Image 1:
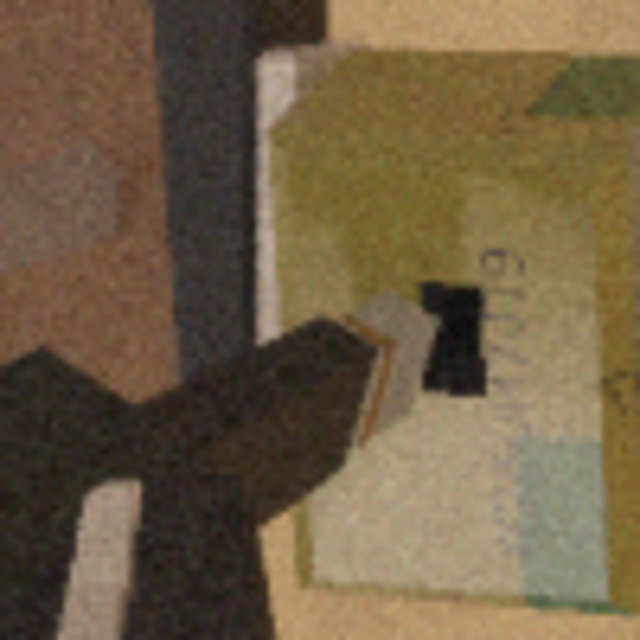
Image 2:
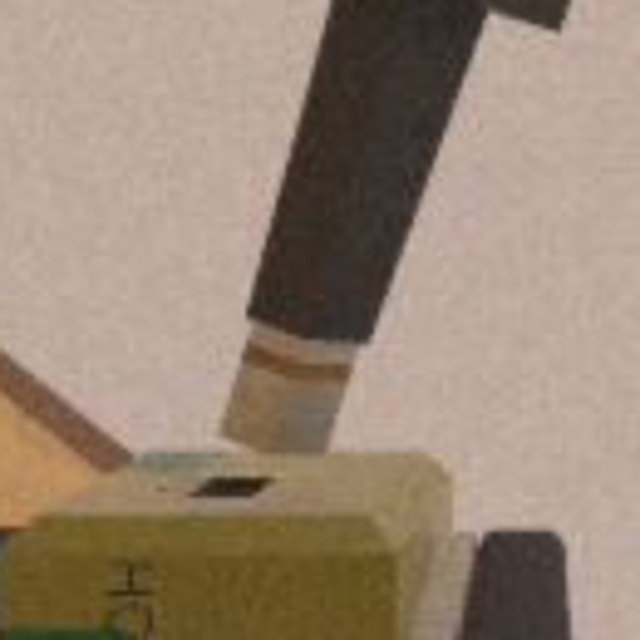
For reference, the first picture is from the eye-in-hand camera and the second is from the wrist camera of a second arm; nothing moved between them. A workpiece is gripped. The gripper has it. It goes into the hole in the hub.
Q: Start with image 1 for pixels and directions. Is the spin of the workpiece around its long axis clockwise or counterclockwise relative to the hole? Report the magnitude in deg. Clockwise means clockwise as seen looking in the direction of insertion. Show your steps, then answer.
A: Across its leading end, its midline runs from [377, 335] to [426, 365]
Matched to the hole, that would run from [376, 345] to [428, 355]
So it's rolled about 21° clockwise
So: clockwise, 21 degrees
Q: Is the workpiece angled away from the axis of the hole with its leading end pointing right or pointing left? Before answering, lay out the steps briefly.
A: Leading end at [402, 350]
30 mm back along its center line: [47, 564]
If it were straight, that would be at [225, 586]
The difference has a component of 189.9 px left
At about 20.79 px/mm, that's 189.9 / 20.79 = 9.1 mm
Its back end leans asin(9.1 / 30) = 18° that way, so its leading end points right
So: right
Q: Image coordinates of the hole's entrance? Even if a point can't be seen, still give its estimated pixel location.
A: [452, 339]
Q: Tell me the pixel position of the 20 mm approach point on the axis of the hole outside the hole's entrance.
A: [348, 484]
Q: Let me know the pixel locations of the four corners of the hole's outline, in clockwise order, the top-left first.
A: [417, 281], [481, 284], [486, 397], [423, 393]
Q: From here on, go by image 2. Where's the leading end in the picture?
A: [271, 446]
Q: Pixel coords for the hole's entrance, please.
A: [232, 487]
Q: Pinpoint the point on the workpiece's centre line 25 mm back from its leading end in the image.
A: [410, 9]
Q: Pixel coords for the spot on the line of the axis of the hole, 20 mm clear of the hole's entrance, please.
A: [230, 120]
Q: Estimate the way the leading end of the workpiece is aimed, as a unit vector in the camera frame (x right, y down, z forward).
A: [-0.30, 0.95, 0.02]
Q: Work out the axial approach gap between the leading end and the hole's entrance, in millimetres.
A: 2.3 mm
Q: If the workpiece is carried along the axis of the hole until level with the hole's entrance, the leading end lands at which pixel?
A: [272, 487]
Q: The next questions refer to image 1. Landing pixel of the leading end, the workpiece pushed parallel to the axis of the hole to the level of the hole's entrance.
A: [413, 336]
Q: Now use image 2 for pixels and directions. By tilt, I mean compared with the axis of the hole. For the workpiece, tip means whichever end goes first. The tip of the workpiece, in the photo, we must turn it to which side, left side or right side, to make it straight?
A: right
